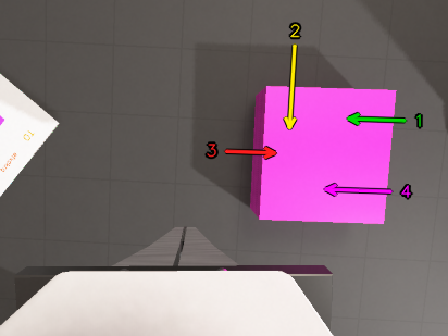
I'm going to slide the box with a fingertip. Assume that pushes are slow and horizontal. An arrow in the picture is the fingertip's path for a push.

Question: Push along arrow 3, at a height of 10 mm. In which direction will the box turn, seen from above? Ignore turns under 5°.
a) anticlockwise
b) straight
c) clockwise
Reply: b
